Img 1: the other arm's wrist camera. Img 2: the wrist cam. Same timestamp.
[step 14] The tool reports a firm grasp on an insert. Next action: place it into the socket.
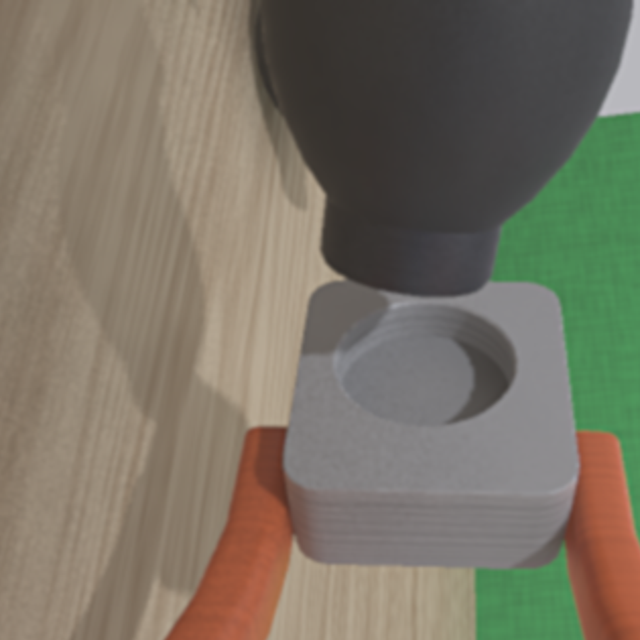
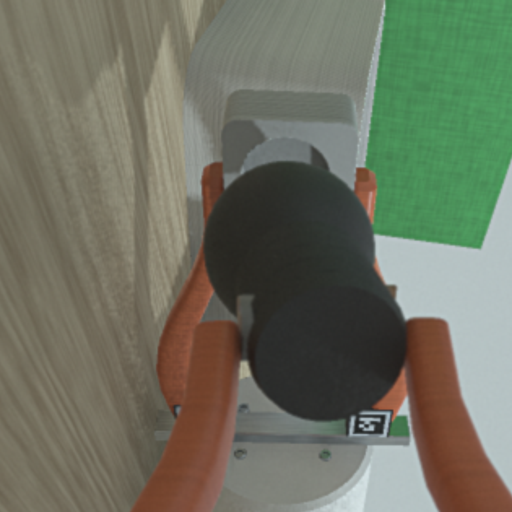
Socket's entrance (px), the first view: (425, 359)
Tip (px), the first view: (405, 267)
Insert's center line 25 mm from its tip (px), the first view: (439, 44)
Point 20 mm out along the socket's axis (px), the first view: (427, 235)
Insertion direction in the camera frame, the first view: [0.01, 0.64, 0.77]
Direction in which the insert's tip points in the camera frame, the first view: [-0.15, 0.85, 0.51]
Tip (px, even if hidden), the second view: (274, 212)
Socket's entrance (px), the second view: (285, 177)
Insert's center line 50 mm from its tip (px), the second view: (303, 285)
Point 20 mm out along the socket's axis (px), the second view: (284, 221)
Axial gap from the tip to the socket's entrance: 16 mm
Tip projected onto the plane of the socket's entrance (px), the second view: (276, 178)
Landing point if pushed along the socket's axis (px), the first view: (406, 361)
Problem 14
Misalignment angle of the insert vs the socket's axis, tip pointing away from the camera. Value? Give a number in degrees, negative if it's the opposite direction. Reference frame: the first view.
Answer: -19
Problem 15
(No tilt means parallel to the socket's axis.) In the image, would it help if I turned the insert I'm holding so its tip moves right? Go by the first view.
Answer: Yes
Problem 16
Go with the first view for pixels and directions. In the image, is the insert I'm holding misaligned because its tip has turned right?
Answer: No
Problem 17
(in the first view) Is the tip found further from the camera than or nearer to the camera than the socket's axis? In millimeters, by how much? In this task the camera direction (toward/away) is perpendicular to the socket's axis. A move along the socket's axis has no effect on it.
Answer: 0 mm
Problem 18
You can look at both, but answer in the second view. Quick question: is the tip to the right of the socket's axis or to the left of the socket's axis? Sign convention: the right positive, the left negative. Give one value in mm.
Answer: -3
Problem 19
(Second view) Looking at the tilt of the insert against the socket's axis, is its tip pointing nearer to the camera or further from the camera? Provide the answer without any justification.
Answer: Further
